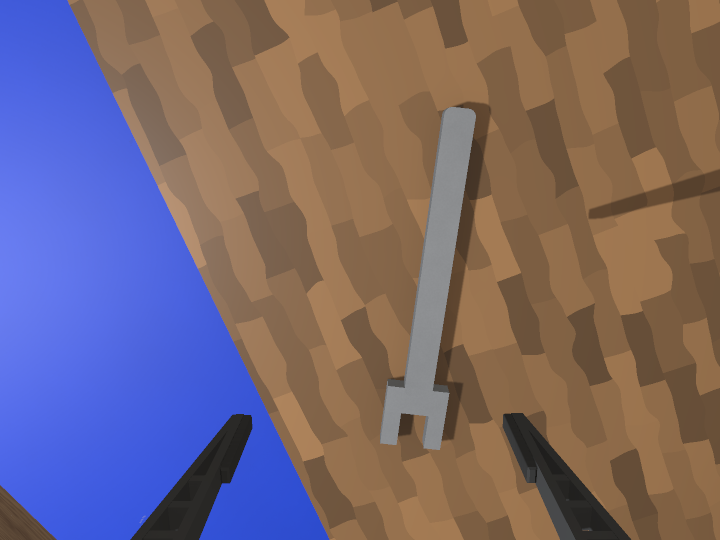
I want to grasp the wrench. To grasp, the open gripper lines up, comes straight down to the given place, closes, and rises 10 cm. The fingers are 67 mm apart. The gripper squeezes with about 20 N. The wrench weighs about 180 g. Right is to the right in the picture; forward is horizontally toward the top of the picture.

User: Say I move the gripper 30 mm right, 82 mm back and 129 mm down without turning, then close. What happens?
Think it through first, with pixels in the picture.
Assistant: Open fingertips: [367, 438] and [495, 438]
Their height above the table: 5 mm
Way in: clear.
The fingers overlap it by 3 mm from their tips.
Width at the pads: 31 mm
Once gripped, the pads press on it head-on.
Weight: about 180 g
Center of mass: [430, 303], 75 mm horizontally from the middle of where it's gripped
The pads can hold that.
Answer: It's held firmly, and lifts cleanly.
